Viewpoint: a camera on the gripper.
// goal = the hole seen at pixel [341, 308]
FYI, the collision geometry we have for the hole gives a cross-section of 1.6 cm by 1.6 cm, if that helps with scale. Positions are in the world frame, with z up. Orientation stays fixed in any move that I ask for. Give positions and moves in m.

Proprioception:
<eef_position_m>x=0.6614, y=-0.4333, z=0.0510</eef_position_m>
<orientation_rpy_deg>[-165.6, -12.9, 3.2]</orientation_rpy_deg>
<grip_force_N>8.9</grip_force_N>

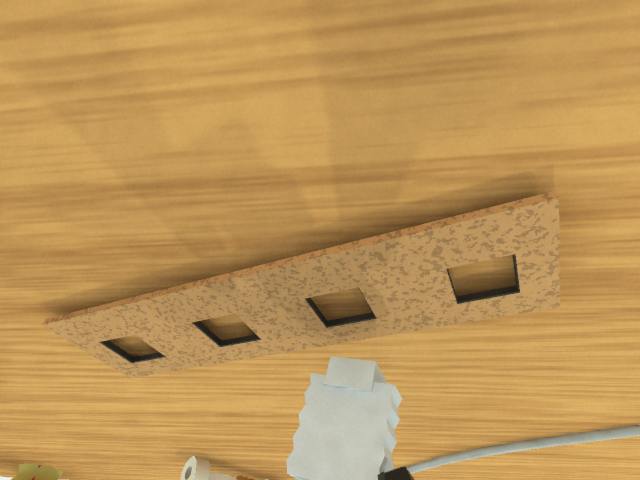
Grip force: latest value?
8.9 N

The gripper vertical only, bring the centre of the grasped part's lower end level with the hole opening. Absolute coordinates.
x=0.6614, y=-0.4333, z=0.0400

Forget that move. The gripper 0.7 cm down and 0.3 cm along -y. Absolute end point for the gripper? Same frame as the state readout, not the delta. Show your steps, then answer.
Now at x=0.6614, y=-0.4333, z=0.0510
Move by x=0.0000, y=-0.0030, z=-0.0070
x: 0.6614 + 0.0000 = 0.6614
y: -0.4333 - 0.0030 = -0.4363
z: 0.0510 - 0.0070 = 0.0440
Answer: x=0.6614, y=-0.4363, z=0.0440
